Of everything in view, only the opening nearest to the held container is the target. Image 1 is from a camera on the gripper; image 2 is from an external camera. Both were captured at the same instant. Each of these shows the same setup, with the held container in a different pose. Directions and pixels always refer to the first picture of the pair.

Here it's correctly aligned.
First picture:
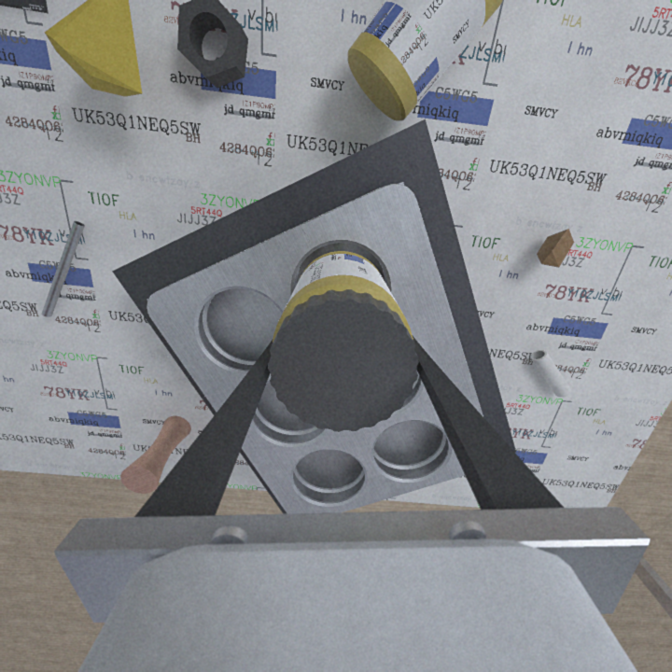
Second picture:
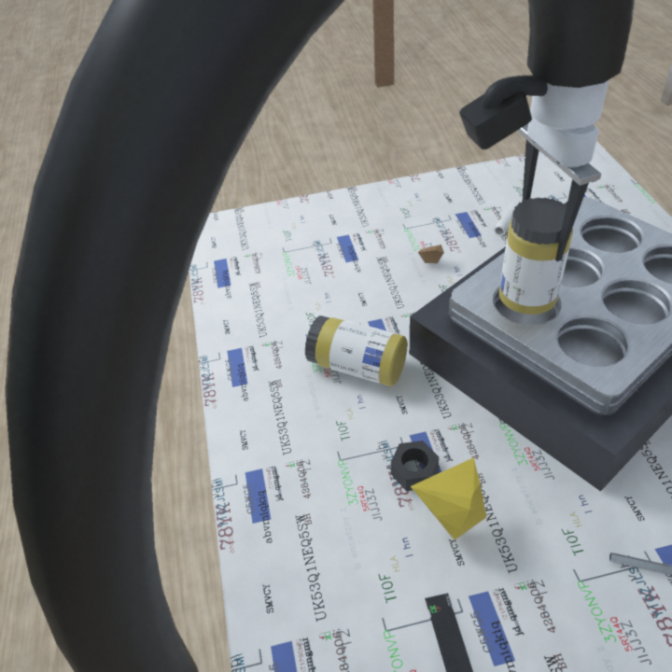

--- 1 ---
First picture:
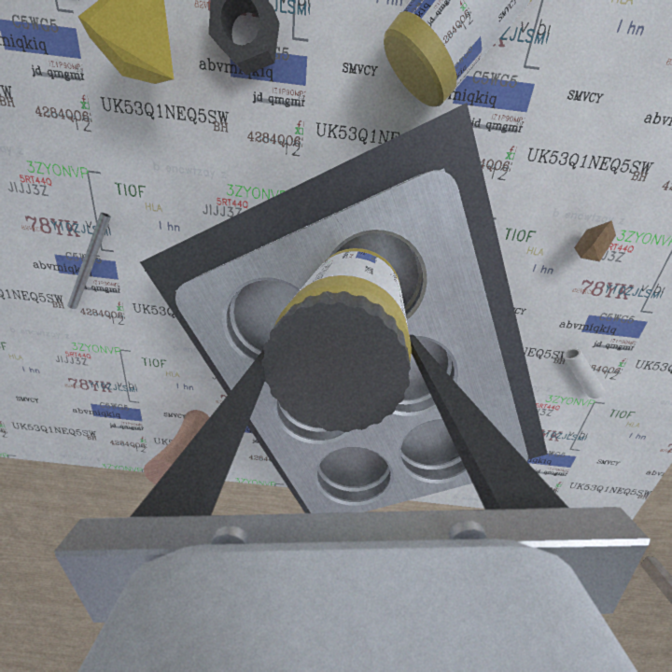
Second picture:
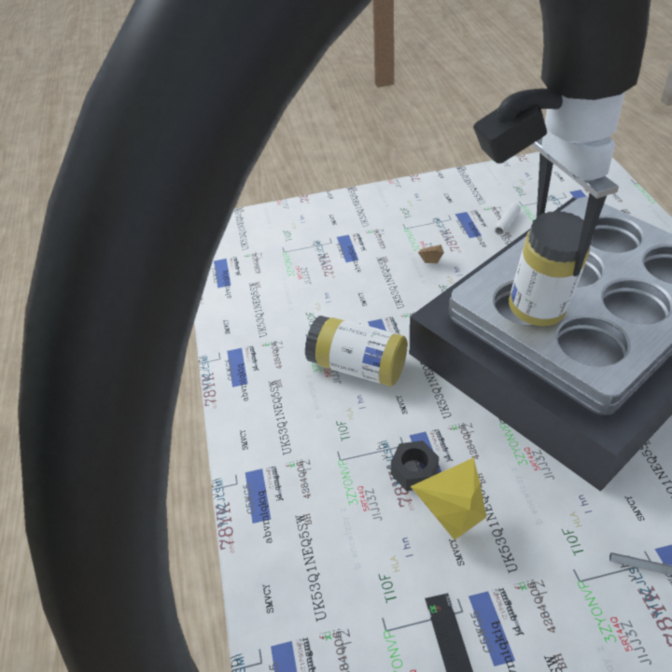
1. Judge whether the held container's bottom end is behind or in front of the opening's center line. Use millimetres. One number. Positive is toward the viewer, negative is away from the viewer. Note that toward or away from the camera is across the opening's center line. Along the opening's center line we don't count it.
-2
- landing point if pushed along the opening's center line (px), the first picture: (355, 291)

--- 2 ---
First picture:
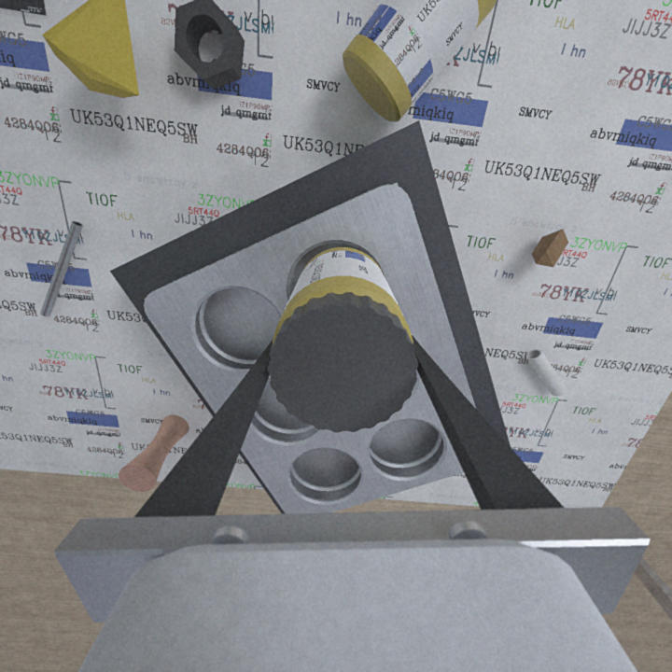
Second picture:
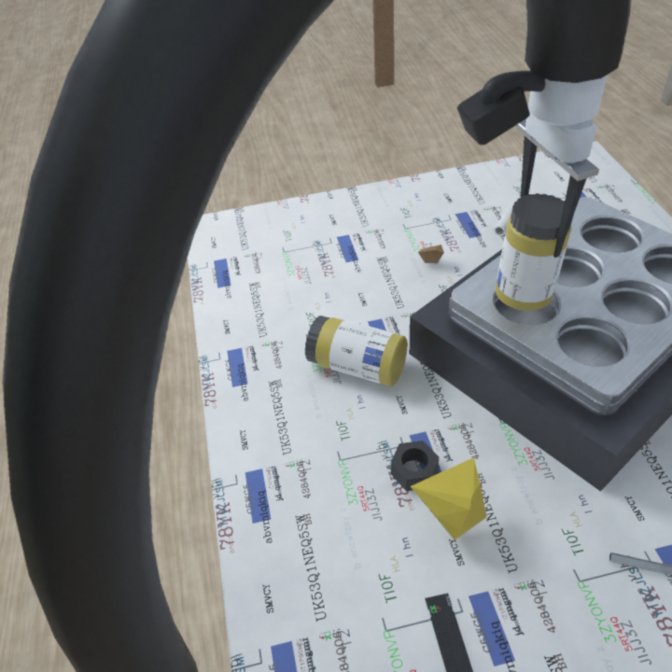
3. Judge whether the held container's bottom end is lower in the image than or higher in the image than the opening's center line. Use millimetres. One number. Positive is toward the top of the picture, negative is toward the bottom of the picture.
3
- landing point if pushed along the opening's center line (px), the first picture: (341, 287)

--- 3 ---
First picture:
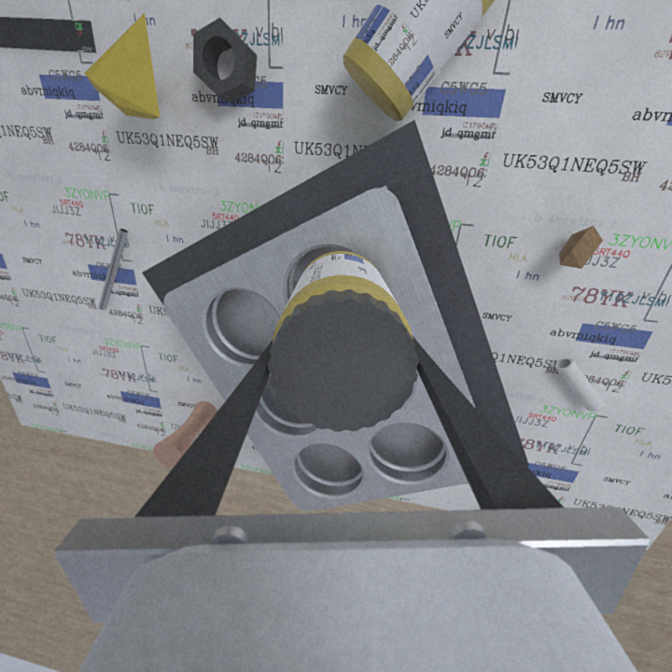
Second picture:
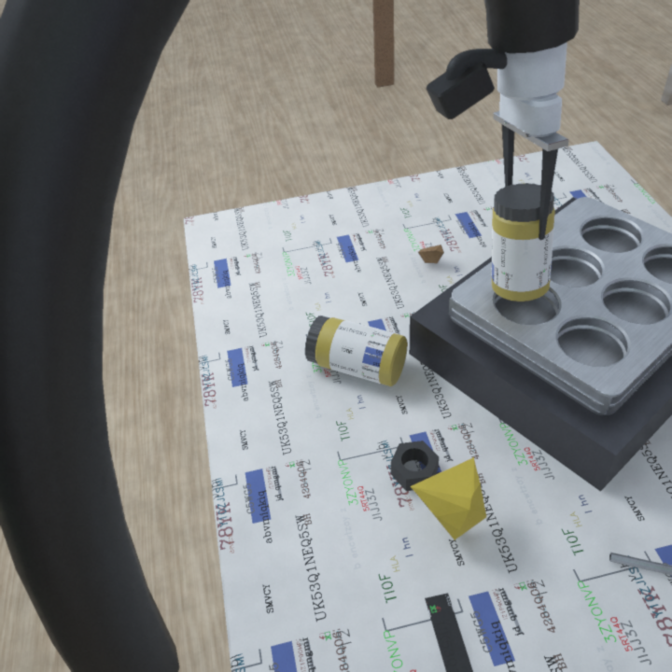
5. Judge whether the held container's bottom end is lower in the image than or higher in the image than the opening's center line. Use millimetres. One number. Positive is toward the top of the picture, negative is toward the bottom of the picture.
3
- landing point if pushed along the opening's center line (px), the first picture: (344, 289)

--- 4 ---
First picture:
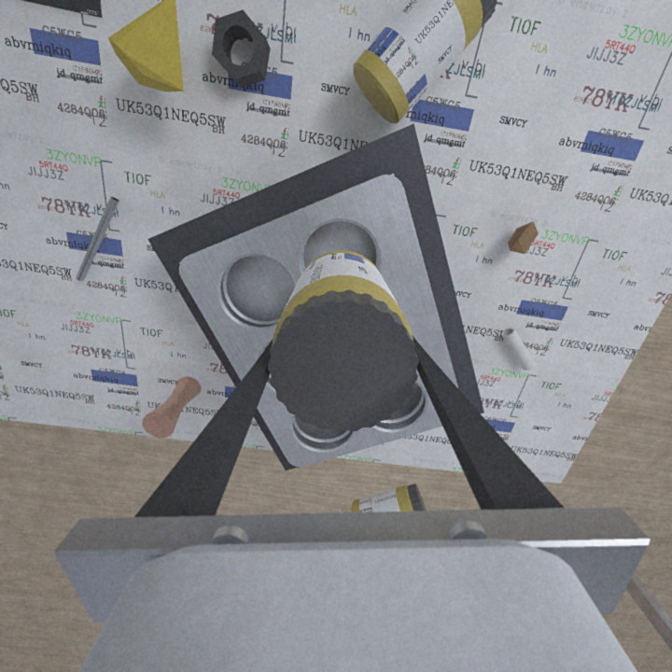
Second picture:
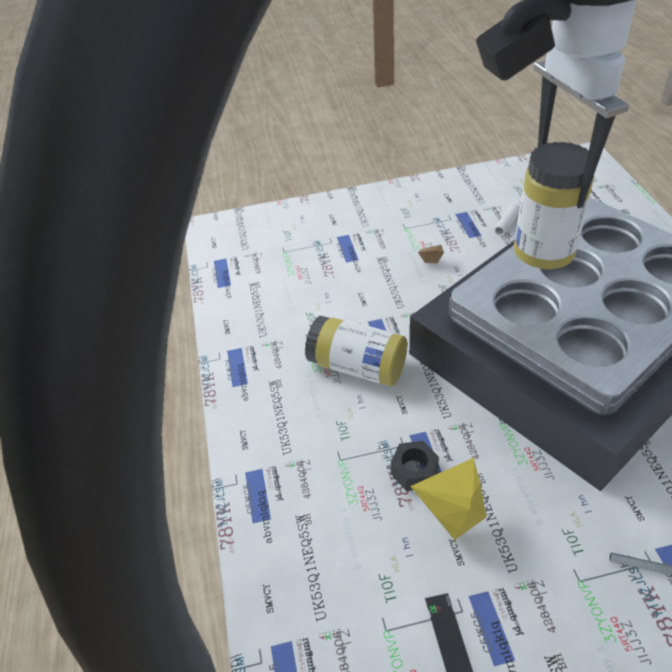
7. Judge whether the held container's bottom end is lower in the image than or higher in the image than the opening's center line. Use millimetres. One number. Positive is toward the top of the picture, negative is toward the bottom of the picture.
-9
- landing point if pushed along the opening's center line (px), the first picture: (340, 273)

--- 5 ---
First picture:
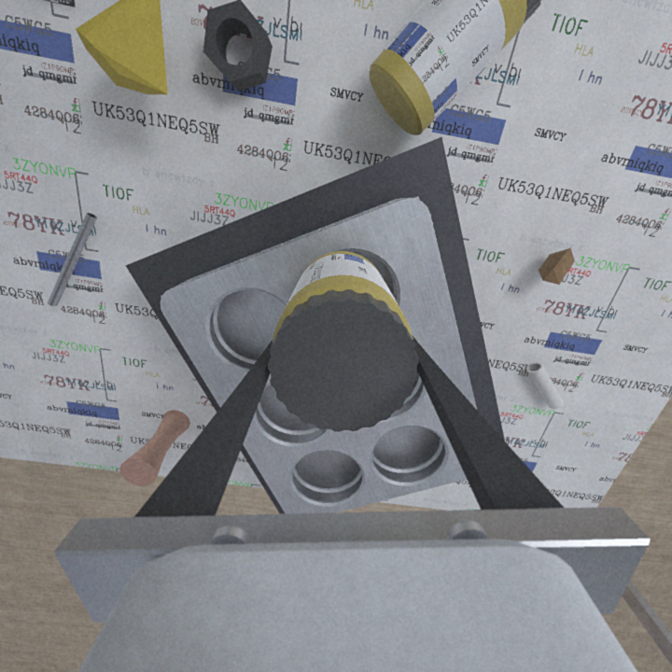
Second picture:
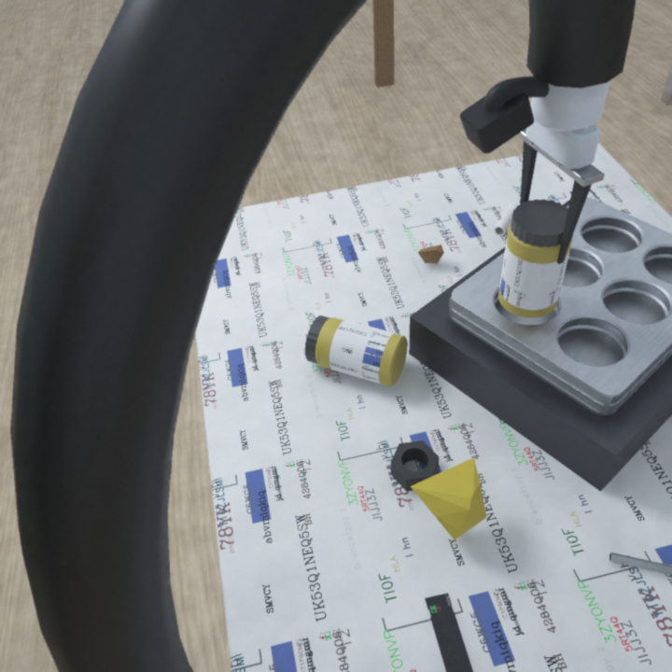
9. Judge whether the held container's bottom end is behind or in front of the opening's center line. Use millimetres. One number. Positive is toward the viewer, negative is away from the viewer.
6
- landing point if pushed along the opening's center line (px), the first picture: (340, 290)
